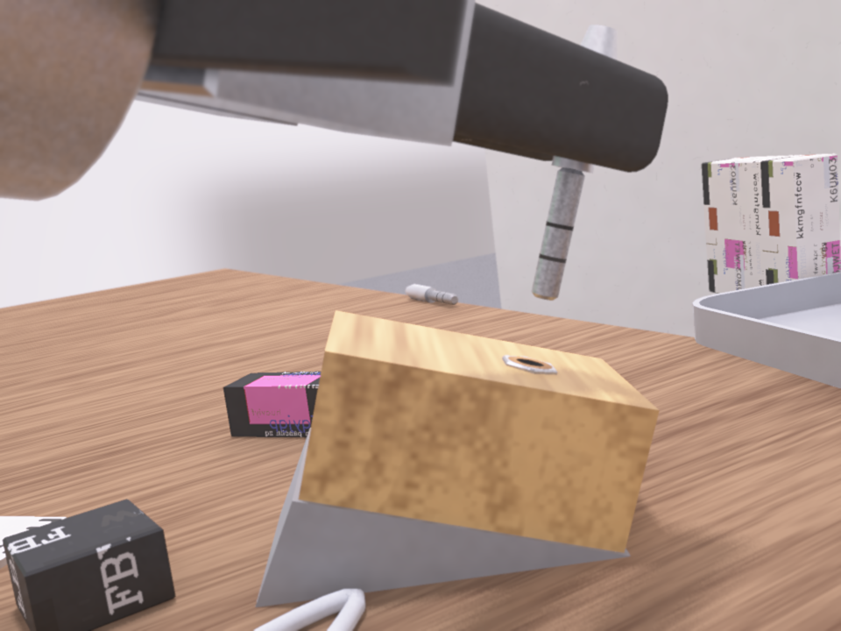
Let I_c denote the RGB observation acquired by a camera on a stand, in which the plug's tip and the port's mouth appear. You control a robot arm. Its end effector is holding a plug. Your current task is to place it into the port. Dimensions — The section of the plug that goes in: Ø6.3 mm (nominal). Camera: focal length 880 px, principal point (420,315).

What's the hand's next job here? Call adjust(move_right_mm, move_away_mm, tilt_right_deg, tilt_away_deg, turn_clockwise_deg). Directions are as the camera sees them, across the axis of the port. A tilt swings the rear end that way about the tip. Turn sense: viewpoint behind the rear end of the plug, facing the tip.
adjust(0.1, 0.1, 0, 0, 0)
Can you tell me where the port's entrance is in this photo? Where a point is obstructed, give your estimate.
(530,362)
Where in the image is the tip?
(543,298)
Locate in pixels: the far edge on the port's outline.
(530,360)
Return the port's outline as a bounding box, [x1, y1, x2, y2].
[516, 358, 544, 366]
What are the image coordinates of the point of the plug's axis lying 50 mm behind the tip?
(591,79)
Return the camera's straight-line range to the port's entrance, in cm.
20.8 cm
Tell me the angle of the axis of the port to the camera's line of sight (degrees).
79°
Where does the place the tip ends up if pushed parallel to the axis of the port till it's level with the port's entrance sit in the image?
(529,362)
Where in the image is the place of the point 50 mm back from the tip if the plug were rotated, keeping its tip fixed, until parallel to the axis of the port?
(591,79)
